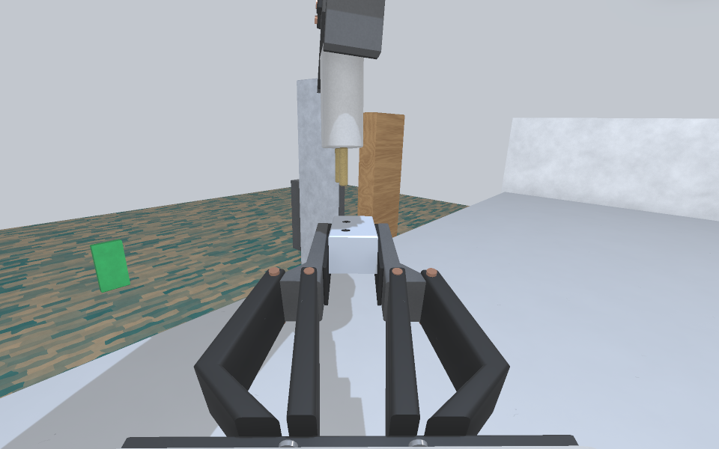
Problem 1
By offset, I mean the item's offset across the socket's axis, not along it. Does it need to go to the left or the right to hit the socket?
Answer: right
